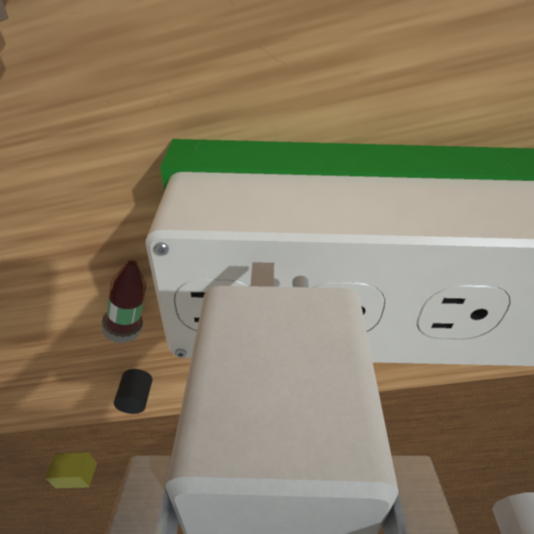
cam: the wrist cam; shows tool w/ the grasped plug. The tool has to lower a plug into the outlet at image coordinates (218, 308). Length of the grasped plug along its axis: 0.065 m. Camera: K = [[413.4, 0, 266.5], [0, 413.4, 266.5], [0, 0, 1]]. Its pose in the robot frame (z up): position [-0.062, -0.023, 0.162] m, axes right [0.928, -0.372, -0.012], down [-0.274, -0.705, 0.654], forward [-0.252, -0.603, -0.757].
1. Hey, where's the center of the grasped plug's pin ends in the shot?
[280, 280]
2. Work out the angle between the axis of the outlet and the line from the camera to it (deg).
47.0°
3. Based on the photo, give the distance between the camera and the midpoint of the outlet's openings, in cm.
14.6 cm
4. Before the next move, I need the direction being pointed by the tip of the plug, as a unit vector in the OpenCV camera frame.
[0.03, -0.65, 0.76]
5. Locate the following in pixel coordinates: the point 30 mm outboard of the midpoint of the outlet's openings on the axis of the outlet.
[207, 382]
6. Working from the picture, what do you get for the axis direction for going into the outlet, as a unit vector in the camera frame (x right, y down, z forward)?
[0.01, -0.65, 0.76]
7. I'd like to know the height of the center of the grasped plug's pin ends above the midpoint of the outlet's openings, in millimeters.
8.6 mm
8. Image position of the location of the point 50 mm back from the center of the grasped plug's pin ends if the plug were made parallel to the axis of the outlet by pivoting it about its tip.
[283, 443]
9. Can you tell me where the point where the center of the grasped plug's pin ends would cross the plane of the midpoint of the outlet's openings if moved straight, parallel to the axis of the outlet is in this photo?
[280, 261]
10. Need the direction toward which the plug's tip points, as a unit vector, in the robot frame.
[0.01, -0.01, -1.00]
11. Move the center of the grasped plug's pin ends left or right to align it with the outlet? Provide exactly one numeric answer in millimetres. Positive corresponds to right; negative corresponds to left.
-19.5
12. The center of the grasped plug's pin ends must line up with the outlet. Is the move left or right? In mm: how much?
Left, 19.5 mm
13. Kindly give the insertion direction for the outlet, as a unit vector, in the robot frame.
[0.00, 0.00, -1.00]
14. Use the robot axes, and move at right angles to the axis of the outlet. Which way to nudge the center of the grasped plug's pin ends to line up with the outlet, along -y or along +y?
-y
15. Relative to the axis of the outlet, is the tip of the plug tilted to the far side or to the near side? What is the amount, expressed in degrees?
0.0°
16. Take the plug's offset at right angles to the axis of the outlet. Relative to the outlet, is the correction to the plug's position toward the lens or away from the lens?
Away from the lens
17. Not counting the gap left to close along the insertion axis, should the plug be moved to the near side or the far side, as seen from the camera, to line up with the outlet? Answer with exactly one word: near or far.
far
